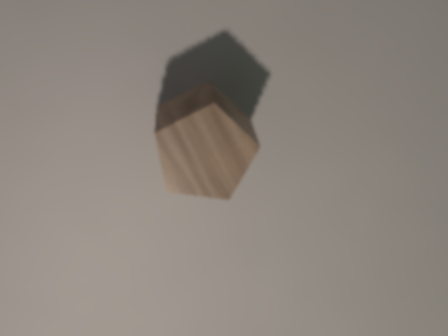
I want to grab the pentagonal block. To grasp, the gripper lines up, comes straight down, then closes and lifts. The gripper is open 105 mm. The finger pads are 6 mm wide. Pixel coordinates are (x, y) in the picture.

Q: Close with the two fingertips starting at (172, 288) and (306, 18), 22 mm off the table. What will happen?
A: It's held firmly, and lifts cleanly.
